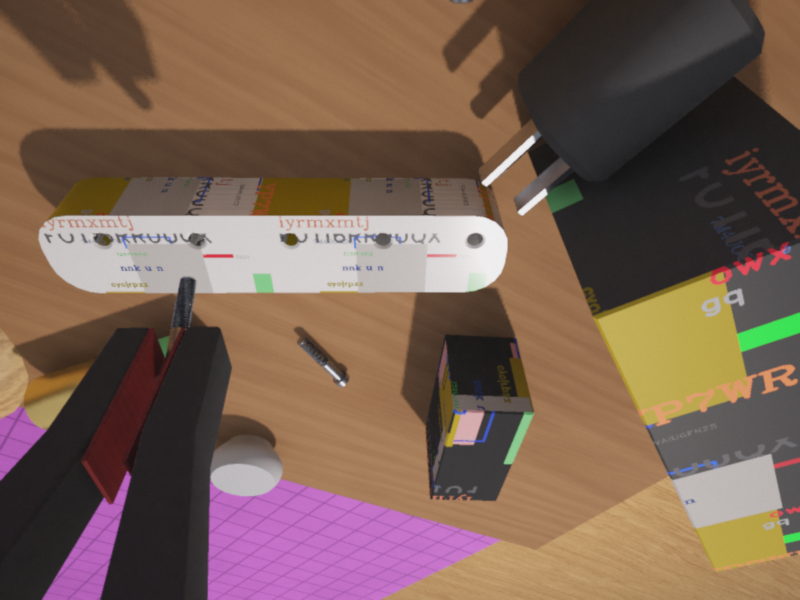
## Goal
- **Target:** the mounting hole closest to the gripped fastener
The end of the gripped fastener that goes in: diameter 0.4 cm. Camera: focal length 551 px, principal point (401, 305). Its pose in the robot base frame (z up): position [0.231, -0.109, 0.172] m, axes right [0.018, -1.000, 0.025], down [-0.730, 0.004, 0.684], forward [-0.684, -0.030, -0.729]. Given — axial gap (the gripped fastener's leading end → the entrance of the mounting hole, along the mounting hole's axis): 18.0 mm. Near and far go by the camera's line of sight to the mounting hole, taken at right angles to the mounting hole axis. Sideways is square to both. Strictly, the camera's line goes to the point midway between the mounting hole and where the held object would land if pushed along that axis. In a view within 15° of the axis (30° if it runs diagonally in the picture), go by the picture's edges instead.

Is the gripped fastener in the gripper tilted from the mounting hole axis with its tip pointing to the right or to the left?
left

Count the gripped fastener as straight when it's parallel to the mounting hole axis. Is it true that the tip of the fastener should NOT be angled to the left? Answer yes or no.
yes

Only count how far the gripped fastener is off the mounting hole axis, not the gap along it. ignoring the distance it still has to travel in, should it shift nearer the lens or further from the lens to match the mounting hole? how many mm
further from the lens, 2.6 mm

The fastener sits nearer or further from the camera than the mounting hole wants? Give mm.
Nearer, 2.6 mm.

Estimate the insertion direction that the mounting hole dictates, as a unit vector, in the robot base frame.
[0.00, 0.00, -1.00]

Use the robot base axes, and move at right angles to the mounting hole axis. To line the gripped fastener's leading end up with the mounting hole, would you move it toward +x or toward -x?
-x

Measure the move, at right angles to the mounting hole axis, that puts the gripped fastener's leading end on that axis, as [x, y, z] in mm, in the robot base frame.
[-1.4, 2.9, 0.0]

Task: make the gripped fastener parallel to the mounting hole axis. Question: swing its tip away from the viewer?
yes

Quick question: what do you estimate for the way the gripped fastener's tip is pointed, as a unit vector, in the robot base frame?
[0.22, 0.05, -0.97]

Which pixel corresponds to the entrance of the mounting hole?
(196, 240)

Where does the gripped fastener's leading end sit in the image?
(188, 280)

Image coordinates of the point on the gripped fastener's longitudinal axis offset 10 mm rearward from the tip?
(182, 315)

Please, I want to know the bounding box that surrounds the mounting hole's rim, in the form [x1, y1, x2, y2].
[187, 234, 204, 247]

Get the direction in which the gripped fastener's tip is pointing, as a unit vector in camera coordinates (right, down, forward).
[-0.07, -0.83, 0.55]

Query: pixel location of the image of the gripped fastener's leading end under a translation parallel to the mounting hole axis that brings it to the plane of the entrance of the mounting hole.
(205, 236)

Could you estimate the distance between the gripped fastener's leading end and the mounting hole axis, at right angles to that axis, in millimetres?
3.2 mm
